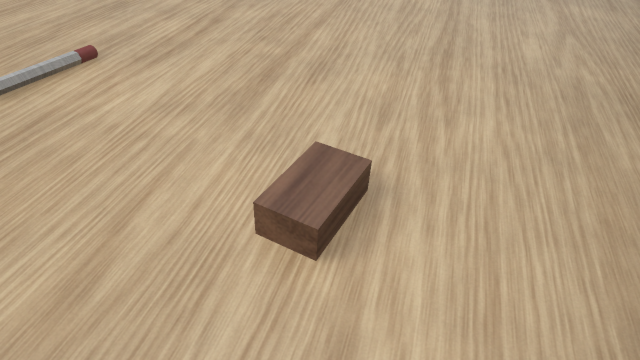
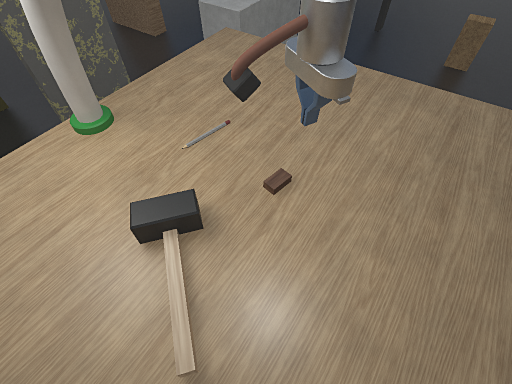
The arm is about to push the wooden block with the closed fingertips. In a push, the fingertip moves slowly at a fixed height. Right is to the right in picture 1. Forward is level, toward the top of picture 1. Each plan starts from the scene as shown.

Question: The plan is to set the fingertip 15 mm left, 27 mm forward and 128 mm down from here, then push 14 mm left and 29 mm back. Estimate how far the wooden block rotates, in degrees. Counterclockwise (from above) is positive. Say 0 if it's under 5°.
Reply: 0

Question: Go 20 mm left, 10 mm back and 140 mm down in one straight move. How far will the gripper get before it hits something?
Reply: About 126 mm

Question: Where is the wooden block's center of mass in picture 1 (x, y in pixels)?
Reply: [315, 195]

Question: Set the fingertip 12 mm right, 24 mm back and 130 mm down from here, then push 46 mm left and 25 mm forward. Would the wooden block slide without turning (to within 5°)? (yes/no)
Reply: no

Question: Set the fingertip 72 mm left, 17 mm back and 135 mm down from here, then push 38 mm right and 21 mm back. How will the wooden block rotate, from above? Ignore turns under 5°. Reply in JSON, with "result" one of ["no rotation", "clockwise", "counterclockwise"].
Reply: {"result": "counterclockwise"}

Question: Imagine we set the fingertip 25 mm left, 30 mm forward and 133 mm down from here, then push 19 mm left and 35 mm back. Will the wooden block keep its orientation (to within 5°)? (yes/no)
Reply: no

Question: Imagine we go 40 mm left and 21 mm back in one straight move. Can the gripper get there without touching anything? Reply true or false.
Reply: true

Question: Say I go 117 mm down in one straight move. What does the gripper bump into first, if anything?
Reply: Nothing
